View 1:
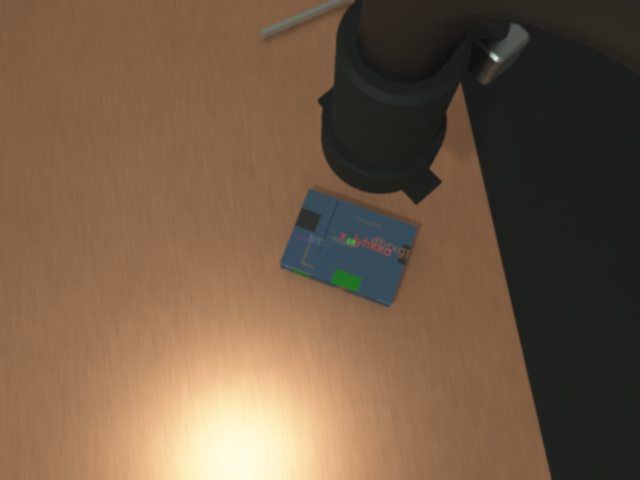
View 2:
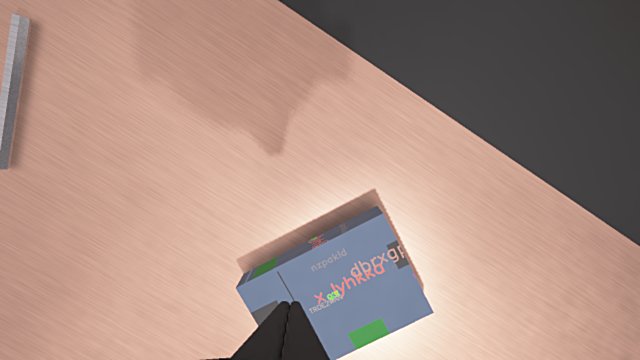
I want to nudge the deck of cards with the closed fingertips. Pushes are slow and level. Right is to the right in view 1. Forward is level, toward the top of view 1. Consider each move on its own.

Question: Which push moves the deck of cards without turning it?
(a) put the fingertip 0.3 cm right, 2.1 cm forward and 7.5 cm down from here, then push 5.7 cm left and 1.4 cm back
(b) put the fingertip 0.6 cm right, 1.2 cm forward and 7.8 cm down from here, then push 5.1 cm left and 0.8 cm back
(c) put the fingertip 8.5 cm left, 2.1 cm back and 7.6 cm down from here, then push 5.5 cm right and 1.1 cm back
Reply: (c)

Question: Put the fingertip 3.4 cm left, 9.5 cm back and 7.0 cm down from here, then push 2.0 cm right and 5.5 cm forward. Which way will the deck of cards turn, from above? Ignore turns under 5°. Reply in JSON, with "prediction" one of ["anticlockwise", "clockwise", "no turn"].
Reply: {"prediction": "no turn"}
